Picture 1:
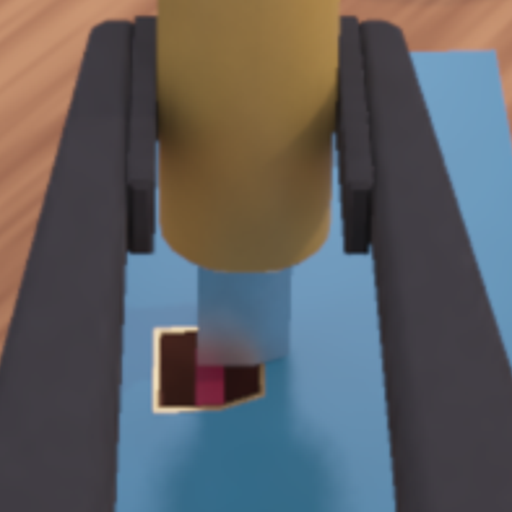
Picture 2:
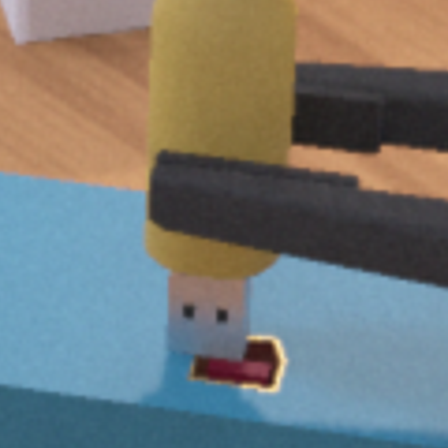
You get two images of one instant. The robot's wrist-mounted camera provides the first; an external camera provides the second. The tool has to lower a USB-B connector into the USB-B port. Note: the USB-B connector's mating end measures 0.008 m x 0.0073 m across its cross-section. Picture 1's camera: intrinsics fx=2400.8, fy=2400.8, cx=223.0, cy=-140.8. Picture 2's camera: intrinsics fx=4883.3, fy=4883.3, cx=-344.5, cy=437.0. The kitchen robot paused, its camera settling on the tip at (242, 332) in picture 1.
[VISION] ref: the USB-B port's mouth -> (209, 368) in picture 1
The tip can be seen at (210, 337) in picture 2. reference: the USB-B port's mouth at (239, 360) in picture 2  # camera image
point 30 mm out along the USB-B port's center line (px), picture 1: (194, 59)
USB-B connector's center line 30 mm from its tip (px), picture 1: (247, 25)
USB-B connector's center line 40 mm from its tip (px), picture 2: (224, 16)
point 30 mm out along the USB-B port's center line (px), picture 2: (249, 128)
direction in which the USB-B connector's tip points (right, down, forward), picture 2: [0.03, 0.80, 0.61]
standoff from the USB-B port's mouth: 0.0003 m
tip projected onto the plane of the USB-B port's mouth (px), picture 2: (210, 339)
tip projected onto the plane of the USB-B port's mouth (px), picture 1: (242, 335)
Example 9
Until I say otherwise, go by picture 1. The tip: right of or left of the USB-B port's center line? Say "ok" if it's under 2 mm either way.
right
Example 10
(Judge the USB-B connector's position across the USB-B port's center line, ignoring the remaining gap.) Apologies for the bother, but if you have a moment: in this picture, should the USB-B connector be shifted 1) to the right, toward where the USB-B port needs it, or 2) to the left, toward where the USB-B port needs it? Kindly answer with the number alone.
2
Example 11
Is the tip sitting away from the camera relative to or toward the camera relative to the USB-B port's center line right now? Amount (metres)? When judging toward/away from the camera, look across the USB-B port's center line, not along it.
away, 0.0036 m
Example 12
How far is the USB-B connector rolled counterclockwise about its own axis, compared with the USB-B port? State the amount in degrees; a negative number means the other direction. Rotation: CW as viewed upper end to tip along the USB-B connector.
0.0
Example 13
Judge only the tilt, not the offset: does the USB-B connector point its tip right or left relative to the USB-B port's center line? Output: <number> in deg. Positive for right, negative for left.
-2.3
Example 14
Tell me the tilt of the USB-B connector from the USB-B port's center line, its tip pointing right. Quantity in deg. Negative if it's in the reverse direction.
-2.3
